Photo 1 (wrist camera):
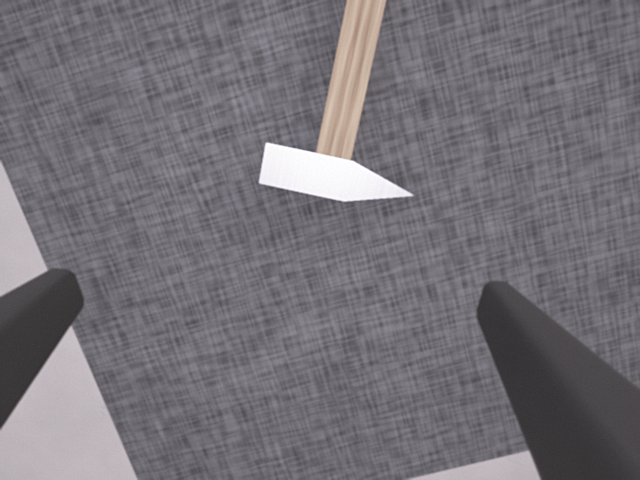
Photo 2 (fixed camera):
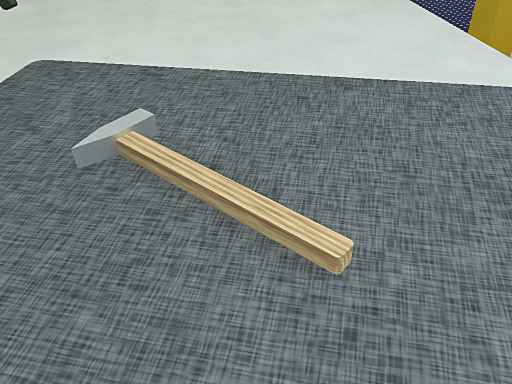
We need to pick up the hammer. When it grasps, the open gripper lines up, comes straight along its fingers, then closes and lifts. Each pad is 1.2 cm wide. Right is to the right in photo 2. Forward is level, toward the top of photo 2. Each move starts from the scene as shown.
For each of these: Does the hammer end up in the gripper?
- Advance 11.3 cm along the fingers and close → No.
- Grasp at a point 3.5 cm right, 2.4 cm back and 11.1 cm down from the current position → No.
